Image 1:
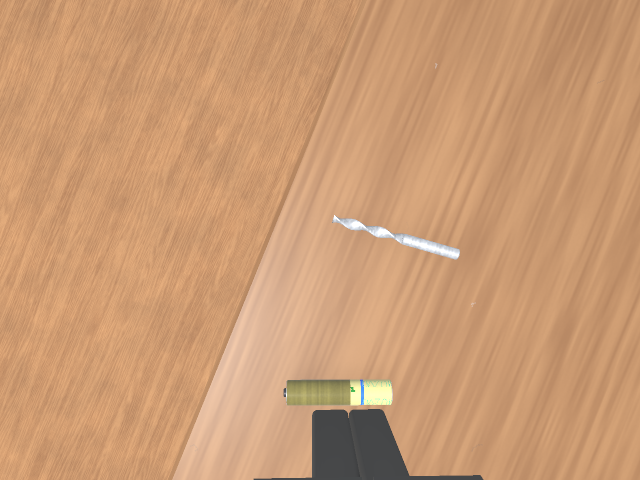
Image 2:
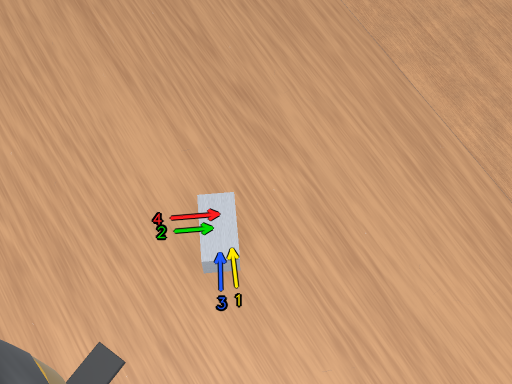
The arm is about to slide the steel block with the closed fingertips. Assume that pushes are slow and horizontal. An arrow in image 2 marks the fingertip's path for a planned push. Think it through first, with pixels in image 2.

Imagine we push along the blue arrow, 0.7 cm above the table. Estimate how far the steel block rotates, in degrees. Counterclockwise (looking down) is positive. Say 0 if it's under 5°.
Center of mass: (218, 232)
Path: (220, 289) to (220, 254)
The line of the push goes through the center of mass.
That leaves almost no lever to turn it.
Answer: 0
